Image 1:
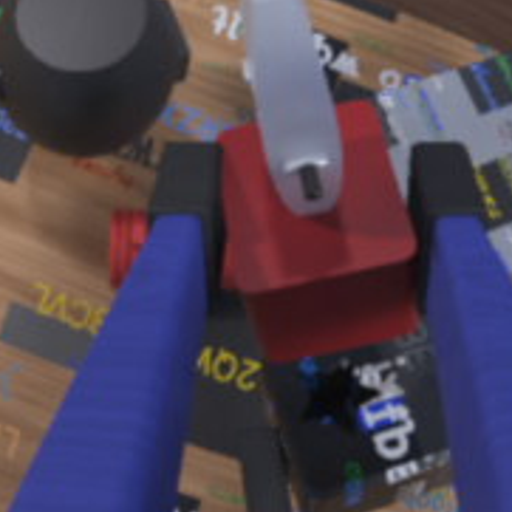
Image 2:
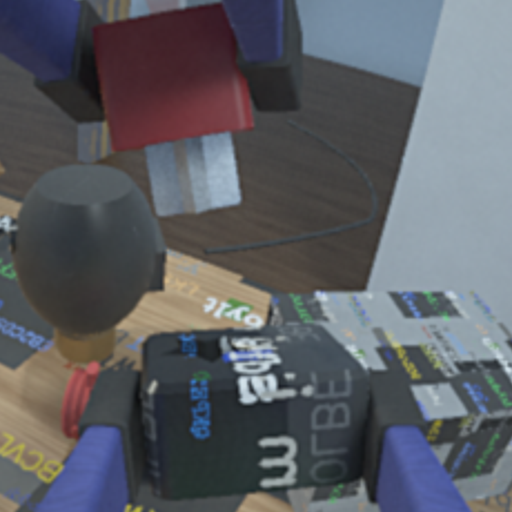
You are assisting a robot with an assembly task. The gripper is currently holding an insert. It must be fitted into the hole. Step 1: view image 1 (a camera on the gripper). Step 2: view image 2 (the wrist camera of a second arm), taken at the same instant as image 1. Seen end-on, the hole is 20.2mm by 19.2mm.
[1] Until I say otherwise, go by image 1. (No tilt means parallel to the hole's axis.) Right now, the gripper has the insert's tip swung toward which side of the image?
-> Right
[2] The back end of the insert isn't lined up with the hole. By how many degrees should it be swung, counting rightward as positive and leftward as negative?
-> +7°
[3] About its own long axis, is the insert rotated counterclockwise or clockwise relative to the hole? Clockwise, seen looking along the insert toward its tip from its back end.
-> clockwise
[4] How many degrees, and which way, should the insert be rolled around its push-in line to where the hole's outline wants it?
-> 9° counterclockwise.
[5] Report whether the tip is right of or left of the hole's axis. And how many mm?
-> left, 2.2 mm
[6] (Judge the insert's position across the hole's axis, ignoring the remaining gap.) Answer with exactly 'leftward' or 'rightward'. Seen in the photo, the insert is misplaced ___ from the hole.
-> leftward
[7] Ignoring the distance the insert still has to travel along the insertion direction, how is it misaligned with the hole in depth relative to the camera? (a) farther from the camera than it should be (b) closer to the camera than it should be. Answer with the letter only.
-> a
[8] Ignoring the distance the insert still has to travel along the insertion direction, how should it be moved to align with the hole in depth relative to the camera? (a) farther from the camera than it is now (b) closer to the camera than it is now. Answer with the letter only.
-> b
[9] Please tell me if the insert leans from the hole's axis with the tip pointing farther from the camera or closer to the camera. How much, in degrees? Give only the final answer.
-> farther, 3 deg
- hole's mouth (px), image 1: (336, 394)
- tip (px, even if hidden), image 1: (332, 309)
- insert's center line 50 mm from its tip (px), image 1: (301, 148)
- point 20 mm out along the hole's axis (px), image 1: (340, 353)
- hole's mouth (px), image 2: (207, 347)
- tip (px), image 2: (199, 208)
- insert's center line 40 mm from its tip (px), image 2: (170, 27)
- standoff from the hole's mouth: 29.4 mm
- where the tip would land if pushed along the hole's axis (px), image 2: (204, 340)
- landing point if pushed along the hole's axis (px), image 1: (328, 374)
